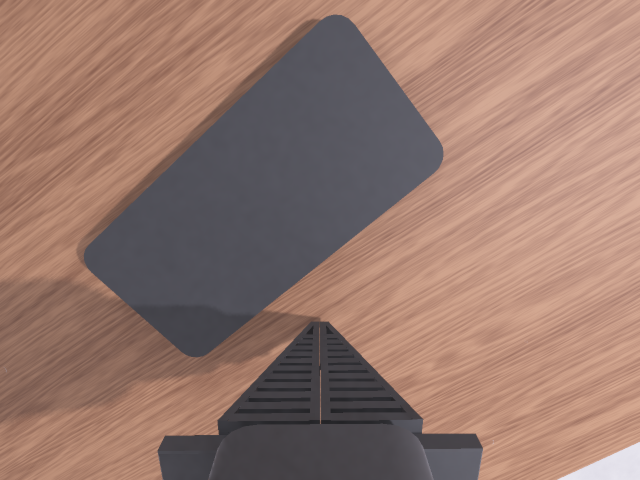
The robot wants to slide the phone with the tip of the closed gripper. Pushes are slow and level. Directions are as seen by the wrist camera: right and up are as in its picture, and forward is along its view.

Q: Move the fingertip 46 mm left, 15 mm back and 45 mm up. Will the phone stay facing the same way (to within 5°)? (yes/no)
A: no

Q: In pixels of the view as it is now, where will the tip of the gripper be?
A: (214, 230)
